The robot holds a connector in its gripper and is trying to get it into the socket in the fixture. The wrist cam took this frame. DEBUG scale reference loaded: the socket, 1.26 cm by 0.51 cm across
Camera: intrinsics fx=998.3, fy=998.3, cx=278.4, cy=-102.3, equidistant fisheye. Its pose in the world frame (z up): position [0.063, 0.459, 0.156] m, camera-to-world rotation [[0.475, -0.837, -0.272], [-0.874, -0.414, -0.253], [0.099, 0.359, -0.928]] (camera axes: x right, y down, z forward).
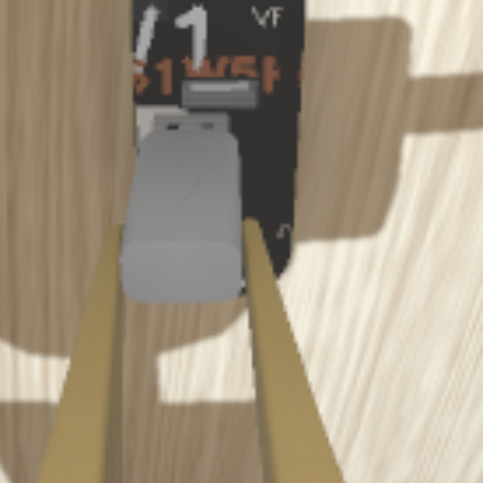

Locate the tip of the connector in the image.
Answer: [191, 125]
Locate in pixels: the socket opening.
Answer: [219, 93]
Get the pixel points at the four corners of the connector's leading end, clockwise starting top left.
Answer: [154, 113], [228, 112], [228, 137], [155, 138]
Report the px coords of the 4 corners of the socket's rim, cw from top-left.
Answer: [181, 81], [258, 80], [257, 106], [181, 107]
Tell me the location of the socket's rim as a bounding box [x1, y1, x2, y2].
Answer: [181, 80, 258, 107]
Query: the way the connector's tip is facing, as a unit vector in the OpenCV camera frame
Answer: [-0.05, -0.17, 0.98]
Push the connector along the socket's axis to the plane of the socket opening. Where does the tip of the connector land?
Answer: [190, 109]
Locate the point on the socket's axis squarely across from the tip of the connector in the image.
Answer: [221, 109]
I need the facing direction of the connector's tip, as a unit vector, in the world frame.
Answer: [-0.16, -0.13, -0.98]
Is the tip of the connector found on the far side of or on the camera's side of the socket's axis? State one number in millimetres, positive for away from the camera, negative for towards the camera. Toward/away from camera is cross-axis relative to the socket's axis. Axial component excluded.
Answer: 2.8
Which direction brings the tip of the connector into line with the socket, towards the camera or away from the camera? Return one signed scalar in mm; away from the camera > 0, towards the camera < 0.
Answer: -2.8
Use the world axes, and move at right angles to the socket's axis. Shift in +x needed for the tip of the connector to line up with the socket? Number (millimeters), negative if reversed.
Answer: 4.8
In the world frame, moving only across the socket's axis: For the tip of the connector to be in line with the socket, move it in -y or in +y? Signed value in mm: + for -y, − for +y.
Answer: 2.9
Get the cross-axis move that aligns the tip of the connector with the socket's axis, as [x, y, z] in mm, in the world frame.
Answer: [4.8, -2.9, 0.0]
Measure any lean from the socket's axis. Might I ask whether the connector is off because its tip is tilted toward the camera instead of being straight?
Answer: No
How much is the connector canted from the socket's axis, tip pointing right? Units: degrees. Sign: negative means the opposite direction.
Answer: 2
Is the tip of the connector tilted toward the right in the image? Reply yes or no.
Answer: yes
